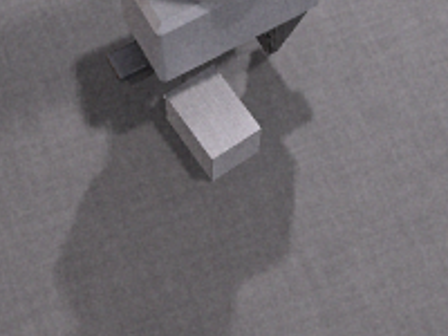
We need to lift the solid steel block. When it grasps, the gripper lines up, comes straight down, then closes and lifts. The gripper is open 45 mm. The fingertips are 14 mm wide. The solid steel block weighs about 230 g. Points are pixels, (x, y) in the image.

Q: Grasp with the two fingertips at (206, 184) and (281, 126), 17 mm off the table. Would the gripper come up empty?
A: No
